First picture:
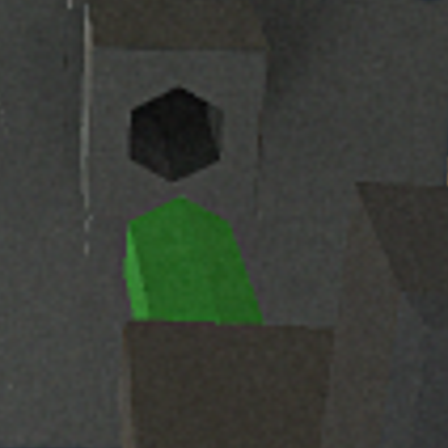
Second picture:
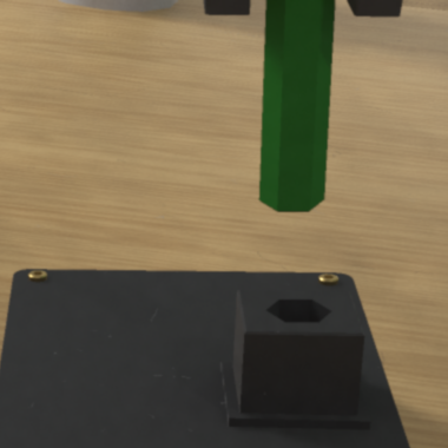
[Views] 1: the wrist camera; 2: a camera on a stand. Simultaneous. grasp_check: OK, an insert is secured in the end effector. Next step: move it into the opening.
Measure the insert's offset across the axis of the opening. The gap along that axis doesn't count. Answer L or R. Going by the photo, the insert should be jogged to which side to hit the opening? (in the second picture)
R

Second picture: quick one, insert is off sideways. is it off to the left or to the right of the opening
to the left

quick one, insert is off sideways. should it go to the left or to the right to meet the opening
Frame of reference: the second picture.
to the right

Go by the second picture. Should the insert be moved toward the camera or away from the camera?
toward the camera

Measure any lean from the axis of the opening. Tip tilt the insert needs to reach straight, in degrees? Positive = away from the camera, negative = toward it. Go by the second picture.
-3°

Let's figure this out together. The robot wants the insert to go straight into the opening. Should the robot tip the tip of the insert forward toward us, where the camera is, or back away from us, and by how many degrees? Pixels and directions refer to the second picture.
Forward toward us, 3 degrees.
